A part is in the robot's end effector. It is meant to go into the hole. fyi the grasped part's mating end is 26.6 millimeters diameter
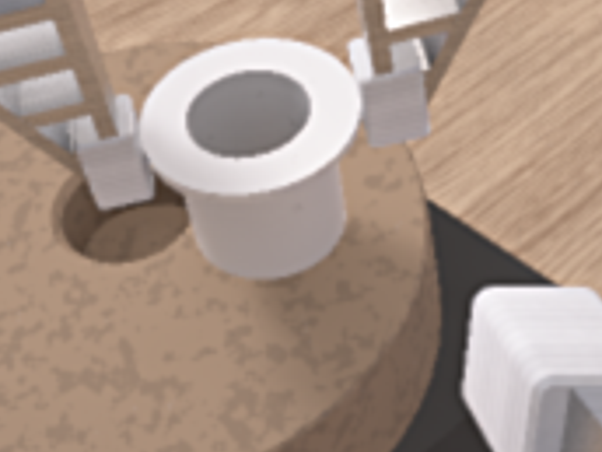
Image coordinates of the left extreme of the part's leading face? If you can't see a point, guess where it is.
(196, 241)

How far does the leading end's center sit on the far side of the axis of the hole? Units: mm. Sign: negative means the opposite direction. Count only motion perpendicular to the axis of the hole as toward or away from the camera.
-24.3

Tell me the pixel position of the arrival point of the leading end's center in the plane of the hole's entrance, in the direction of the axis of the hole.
(278, 255)

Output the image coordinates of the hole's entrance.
(127, 203)

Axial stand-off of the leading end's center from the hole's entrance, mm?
9.6 mm

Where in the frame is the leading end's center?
(269, 220)

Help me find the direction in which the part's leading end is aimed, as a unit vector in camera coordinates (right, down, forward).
[0.24, 0.67, 0.71]

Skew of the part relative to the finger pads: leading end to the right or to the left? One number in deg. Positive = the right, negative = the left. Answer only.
-2

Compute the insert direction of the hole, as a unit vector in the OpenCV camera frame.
[0.28, 0.66, 0.70]

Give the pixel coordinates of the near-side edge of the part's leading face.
(289, 275)

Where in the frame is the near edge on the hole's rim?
(140, 253)

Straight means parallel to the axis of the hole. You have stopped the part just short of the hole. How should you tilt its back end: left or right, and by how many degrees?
Left, 2°

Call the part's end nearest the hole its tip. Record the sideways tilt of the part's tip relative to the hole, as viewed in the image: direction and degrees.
Left, 2°

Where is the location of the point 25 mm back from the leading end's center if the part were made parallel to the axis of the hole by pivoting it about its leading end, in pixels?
(242, 120)

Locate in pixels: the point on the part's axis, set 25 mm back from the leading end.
(248, 119)

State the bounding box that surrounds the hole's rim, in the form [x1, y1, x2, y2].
[59, 151, 196, 257]
